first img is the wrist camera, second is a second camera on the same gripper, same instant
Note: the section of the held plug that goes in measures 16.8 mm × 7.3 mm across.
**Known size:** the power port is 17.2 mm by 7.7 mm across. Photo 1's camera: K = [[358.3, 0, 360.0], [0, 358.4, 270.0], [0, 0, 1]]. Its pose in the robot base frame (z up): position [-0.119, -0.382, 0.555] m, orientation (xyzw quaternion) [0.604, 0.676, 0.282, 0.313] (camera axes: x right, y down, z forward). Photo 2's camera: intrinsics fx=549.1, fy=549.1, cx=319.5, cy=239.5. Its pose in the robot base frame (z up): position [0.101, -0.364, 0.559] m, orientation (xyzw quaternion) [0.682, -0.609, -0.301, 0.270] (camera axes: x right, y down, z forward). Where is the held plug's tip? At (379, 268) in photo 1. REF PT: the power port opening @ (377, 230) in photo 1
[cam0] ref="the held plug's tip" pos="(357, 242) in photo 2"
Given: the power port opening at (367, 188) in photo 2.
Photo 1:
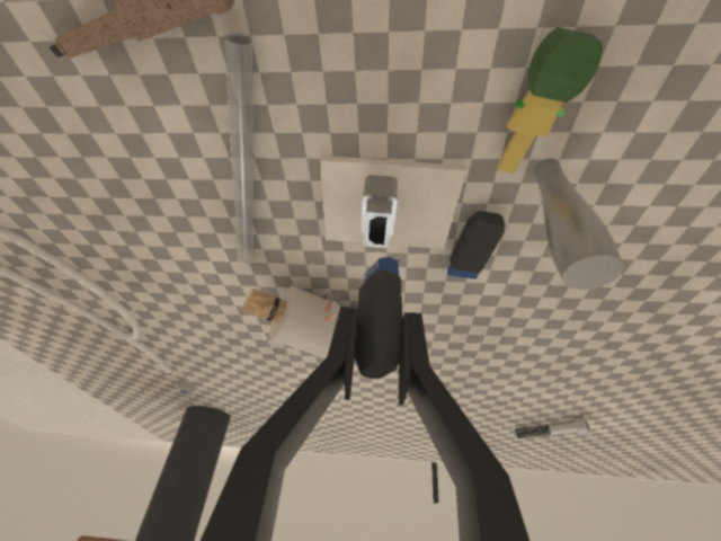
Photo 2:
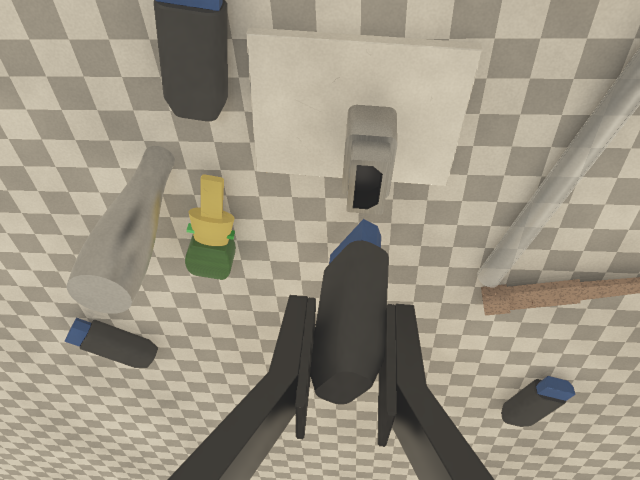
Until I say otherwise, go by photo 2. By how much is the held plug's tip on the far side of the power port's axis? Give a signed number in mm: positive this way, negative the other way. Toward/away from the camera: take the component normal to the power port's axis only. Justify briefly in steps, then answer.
Photo 2: leading end at (357, 242), power port at (367, 188)
Photo 1: leading end at (379, 268), power port at (377, 230)
Let g be the gap along the axis, d the offset away from photo 2's camera, and s the offset to the right in photo 2
s ≈ -2.1 mm
In photo 2 it looks 14.5 mm out along the axis: 0.67 g + 0.74 d + 0.01 s = 14.5
In photo 1 it looks 15.0 mm out along the axis: 0.69 g - 0.73 d + 0.04 s = 15.0
Solving: g = 21.8 mm, d = -0.1 mm
Answer: -0.1
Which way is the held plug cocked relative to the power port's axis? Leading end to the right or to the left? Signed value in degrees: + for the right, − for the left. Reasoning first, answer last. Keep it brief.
Leading end at (357, 242)
30 mm back along its center line: (348, 334)
If it were straight, that would be at (353, 337)
The difference has a component of 4.8 px to the left
At about 4.32 px/mm, that's 4.8 / 4.32 = 1.1 mm
Its tail end leans asin(1.1 / 30) = 2° that way, so its leading end points to the right
Answer: 2
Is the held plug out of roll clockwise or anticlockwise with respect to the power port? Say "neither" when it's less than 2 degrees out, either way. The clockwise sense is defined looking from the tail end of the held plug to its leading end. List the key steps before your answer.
Across its leading end, its midline runs from (346, 236) to (369, 248)
Matched to the power port, that would run from (344, 240) to (371, 243)
So it's rolled about 28° clockwise
Answer: Clockwise
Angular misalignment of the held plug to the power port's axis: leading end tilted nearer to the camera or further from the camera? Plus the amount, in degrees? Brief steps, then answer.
Leading end at (357, 242)
30 mm back along its center line: (348, 334)
If it were straight, that would be at (353, 337)
The difference has a component of 2.4 px nearer to the camera
At about 2.36 px/mm, that's 2.4 / 2.36 = 1.0 mm
Its tail end leans asin(1.0 / 30) = 2° that way, so its leading end points further from the camera
Answer: 2 degrees further
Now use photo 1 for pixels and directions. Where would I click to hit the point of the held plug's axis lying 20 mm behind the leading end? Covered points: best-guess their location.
(379, 309)
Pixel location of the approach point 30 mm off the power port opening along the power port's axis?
(373, 283)
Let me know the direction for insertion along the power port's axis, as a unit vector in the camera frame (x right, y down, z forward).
[0.08, -0.76, 0.65]
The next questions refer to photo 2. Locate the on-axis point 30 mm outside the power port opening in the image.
(364, 266)
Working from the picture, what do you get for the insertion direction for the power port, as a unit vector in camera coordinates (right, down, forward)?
[0.08, -0.74, 0.67]
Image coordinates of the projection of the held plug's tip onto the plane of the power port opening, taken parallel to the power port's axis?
(360, 187)
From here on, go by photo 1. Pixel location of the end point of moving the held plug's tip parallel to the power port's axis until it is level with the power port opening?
(382, 231)
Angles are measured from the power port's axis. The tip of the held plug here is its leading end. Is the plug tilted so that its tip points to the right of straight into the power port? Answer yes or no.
no
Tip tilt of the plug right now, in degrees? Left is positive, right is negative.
+2°
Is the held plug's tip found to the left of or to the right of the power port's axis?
Right
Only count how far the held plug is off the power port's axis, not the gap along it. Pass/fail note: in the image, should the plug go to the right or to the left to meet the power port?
To the left
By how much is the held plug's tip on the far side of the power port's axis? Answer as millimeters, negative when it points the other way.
0.1
